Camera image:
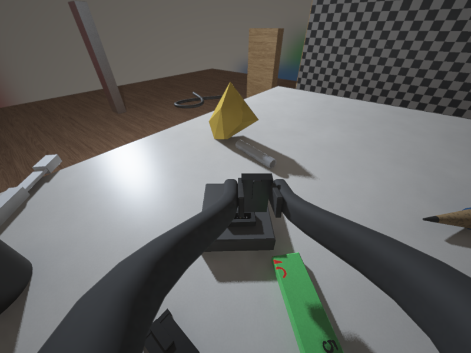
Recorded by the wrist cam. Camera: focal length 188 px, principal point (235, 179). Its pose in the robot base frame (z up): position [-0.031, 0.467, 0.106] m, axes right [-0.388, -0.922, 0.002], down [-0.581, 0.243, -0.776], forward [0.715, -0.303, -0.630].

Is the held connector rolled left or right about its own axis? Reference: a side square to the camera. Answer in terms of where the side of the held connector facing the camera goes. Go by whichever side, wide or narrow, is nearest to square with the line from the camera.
right

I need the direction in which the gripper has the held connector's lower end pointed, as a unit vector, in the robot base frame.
[0.00, 0.00, -1.00]

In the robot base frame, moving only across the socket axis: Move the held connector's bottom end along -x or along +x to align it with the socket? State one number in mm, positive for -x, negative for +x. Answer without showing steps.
-9.5

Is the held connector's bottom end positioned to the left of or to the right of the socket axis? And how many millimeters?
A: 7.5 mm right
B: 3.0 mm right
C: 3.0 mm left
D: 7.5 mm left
A

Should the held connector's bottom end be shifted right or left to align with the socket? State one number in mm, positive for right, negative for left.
-7.5

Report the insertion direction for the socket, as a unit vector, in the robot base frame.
[0.00, 0.00, -1.00]

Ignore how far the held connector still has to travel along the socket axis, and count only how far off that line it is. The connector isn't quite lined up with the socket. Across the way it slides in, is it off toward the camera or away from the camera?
toward

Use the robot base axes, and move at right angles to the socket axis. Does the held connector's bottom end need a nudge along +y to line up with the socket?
yes

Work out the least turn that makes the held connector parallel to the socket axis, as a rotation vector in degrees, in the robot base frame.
[0, 0, 0]
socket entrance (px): (240, 215)
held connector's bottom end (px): (253, 209)
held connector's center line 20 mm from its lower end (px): (256, 180)
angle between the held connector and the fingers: 71°
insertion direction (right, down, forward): [0.00, 0.78, 0.63]
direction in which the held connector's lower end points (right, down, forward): [0.00, 0.78, 0.63]
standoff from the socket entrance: 14.1 mm
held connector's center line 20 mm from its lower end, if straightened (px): (256, 180)
